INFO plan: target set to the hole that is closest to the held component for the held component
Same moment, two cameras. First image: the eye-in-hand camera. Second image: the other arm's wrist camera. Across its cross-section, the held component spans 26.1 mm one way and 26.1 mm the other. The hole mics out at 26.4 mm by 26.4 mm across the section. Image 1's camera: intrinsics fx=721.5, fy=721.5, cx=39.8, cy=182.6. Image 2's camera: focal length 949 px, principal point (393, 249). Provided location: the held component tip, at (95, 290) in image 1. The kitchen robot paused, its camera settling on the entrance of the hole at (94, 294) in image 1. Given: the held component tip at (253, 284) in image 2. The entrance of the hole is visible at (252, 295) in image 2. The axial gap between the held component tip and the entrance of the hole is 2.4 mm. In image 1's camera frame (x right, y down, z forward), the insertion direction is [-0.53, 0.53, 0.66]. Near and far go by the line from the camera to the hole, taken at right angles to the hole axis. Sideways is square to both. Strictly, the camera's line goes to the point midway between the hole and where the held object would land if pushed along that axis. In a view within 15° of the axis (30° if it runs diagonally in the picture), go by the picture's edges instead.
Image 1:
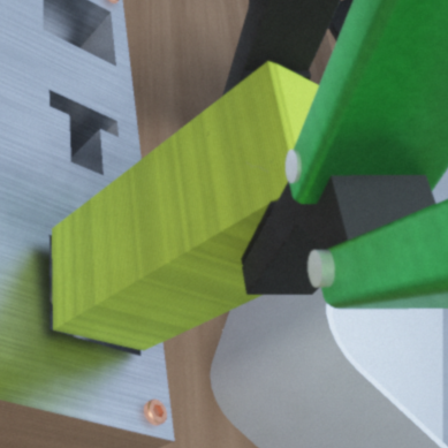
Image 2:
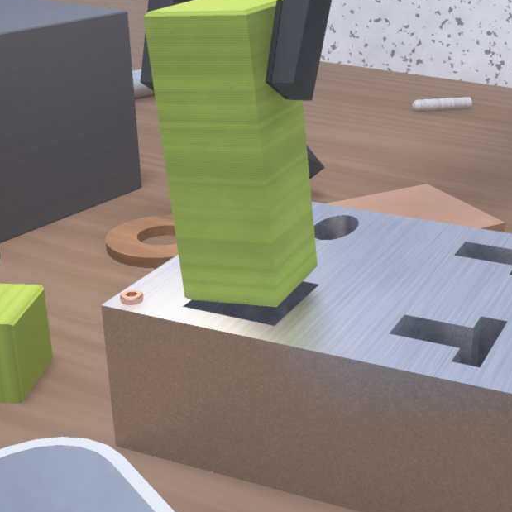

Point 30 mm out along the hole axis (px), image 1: (173, 235)
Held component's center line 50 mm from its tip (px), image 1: (244, 199)
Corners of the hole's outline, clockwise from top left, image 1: (49, 234), (132, 264), (141, 356), (50, 329)
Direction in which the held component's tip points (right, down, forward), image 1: [-0.53, 0.46, 0.71]
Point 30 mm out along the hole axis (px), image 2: (249, 187)
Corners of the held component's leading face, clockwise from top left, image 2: (190, 299), (232, 264), (313, 270), (276, 306)
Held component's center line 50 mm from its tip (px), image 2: (231, 97)
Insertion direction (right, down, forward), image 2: [-0.03, 0.92, 0.39]
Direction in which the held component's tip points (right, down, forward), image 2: [0.06, 0.93, 0.36]
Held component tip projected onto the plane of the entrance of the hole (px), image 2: (253, 292)
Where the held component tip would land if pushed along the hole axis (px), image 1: (89, 294)

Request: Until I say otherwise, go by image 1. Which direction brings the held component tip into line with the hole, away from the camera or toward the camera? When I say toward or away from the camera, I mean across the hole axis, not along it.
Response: Away

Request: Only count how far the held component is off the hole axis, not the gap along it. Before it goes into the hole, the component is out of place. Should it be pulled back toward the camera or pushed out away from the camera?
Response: Pushed out

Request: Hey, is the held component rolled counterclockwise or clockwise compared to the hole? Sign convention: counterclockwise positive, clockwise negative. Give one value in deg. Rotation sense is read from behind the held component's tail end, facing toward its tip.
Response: 3

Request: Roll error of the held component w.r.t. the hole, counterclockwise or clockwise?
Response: Counterclockwise

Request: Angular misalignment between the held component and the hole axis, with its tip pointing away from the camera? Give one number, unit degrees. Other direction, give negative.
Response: 4

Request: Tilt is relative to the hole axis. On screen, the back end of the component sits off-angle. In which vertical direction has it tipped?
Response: Down

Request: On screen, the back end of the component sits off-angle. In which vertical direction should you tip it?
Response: Up

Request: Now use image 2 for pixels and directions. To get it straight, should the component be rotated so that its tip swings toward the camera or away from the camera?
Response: Away from the camera

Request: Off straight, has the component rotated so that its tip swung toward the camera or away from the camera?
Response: Toward the camera
